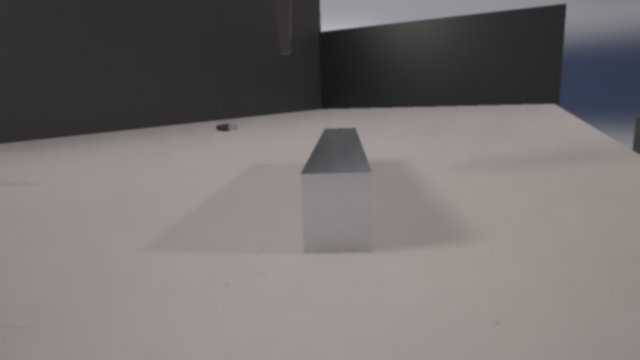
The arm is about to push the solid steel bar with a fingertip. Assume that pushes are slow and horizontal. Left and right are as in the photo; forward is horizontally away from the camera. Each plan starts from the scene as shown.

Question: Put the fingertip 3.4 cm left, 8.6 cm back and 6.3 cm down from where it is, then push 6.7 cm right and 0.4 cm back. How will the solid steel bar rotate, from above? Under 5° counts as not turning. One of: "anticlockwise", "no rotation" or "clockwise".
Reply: anticlockwise

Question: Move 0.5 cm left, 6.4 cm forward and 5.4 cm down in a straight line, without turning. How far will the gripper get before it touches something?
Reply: All the way

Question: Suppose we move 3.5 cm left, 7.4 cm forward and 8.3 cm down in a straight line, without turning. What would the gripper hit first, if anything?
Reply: The table

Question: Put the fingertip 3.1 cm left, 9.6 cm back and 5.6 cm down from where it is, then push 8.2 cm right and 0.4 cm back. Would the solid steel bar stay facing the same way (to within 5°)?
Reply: No

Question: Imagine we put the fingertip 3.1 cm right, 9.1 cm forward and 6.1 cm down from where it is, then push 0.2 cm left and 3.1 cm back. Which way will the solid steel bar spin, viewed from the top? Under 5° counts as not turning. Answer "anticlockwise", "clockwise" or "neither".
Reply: neither

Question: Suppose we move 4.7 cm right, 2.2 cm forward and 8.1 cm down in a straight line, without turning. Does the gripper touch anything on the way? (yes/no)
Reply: yes

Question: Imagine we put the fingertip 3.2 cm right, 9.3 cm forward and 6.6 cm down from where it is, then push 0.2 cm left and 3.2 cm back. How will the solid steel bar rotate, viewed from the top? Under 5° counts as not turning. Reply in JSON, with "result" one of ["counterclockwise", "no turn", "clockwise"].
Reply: {"result": "no turn"}
